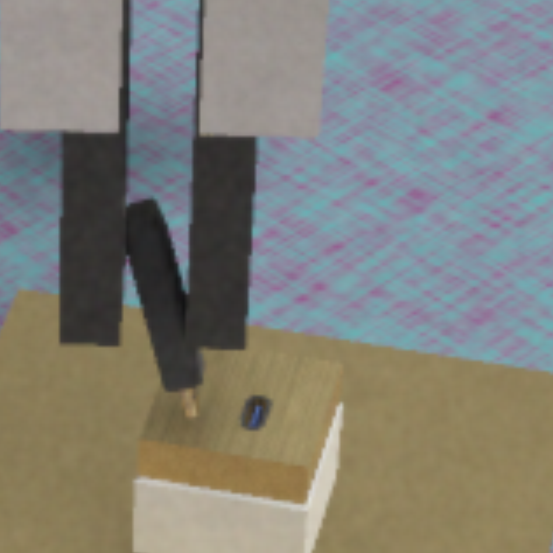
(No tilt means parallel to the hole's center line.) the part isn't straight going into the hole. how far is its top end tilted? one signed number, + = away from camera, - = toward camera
+14.7°

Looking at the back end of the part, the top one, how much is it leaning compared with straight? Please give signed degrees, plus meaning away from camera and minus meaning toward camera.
+14.7°

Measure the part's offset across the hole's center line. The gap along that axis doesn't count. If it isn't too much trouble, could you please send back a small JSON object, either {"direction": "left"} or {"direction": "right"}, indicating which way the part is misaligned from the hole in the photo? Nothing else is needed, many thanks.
{"direction": "left"}

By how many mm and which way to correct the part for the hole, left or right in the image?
12.3 mm right

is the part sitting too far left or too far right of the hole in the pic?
too far left

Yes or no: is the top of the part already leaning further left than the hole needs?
yes

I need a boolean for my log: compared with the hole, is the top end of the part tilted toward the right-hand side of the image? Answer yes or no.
no
